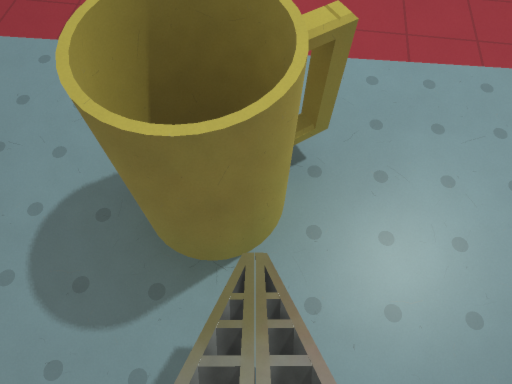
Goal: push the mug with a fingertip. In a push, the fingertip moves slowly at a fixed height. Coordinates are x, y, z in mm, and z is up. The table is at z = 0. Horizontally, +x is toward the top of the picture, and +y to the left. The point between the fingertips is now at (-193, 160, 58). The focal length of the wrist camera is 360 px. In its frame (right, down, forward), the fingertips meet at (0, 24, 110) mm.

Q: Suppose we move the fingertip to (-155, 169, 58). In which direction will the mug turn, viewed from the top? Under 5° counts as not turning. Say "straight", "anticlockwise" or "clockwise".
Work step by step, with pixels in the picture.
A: The push goes from (254, 270) to (231, 166).
In the picture, it goes mostly up.
The center of mass is at (220, 140). Projected to the push's height, it's at (216, 115).
The push's line passes through the center of mass.
Pushing up, through the center of mass, slides it with almost no turn.
Answer: straight
